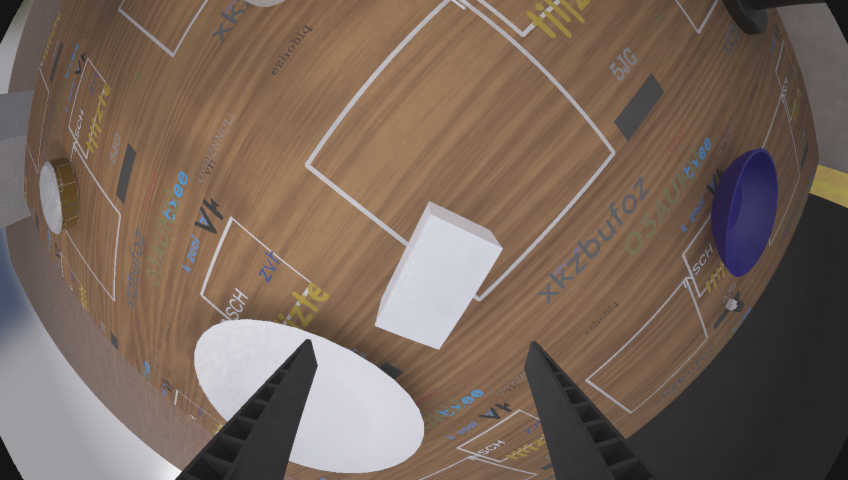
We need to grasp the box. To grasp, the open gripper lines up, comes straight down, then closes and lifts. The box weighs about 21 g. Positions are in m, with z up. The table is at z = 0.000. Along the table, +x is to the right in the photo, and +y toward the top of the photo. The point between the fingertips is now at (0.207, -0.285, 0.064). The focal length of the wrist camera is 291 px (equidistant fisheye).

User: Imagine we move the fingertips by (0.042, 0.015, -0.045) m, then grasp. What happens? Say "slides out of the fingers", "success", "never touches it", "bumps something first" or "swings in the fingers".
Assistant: bumps something first

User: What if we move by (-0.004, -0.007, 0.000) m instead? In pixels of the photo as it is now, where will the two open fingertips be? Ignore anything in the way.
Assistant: (309, 363) and (515, 367)

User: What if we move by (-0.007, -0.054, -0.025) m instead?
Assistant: (333, 389) and (488, 392)
